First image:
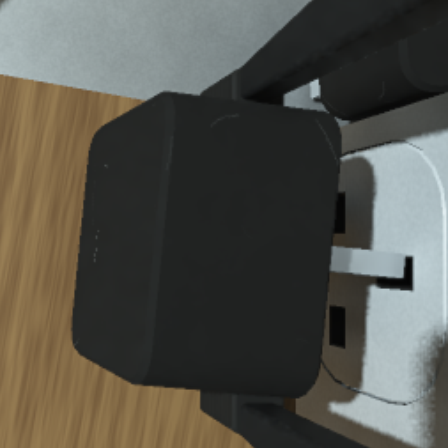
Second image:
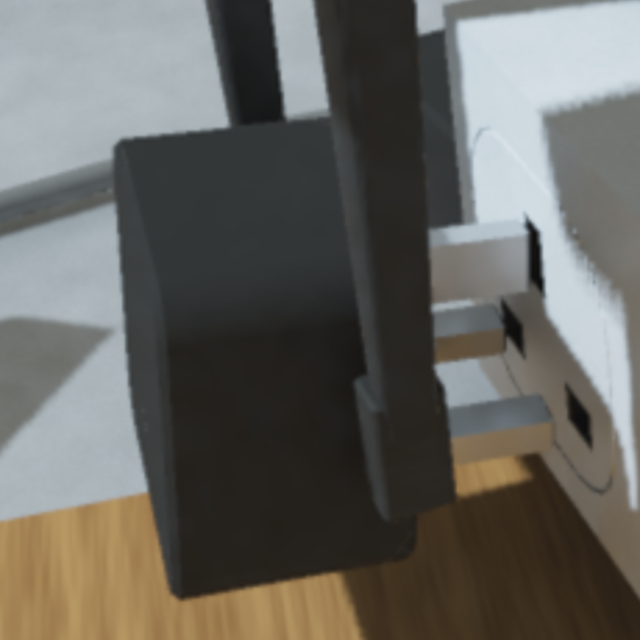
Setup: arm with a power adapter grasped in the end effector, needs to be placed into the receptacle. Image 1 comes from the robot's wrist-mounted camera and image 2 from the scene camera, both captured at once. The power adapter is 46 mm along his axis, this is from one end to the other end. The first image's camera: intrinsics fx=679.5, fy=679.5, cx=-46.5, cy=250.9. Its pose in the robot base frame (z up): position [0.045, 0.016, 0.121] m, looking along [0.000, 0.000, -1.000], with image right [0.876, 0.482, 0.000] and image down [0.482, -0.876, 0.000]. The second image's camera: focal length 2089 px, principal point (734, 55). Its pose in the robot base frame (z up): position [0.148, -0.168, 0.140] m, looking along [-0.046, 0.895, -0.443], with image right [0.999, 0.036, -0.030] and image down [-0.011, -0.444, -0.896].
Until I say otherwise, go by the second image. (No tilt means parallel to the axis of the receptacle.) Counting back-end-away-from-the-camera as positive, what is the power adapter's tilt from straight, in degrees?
2 degrees
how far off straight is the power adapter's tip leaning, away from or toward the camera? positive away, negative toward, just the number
-2°
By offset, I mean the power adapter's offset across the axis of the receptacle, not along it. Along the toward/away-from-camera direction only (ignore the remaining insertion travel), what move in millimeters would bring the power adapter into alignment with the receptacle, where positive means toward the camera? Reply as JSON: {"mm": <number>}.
{"mm": 1.1}
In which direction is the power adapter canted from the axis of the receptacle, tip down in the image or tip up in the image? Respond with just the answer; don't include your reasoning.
Down
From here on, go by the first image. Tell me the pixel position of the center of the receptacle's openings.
(367, 271)
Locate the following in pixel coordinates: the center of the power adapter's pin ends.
(358, 264)
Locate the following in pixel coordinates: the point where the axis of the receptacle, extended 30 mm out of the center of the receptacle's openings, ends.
(200, 271)
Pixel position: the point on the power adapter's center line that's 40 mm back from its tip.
(145, 242)
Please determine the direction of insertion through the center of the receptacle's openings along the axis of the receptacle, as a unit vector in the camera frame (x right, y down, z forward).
[1.00, 0.00, 0.00]
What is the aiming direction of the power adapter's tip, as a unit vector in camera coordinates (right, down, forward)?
[0.99, 0.10, 0.10]
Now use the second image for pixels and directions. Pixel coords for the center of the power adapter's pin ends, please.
(525, 307)
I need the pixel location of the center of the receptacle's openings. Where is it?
(539, 307)
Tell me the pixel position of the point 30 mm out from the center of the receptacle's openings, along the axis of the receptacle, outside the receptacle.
(302, 376)
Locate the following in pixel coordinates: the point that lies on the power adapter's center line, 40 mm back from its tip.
(195, 354)
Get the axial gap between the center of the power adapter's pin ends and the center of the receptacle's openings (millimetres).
1.4 mm
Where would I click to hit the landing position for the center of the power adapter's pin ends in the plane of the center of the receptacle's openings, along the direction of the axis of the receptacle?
(536, 304)
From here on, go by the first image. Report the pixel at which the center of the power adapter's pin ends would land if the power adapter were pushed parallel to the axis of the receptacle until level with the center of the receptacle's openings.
(366, 264)
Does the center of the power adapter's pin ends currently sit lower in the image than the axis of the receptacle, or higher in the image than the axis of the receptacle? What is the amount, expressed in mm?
Higher, 1.2 mm
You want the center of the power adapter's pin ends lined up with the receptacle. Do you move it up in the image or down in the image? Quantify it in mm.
Down, 1.2 mm
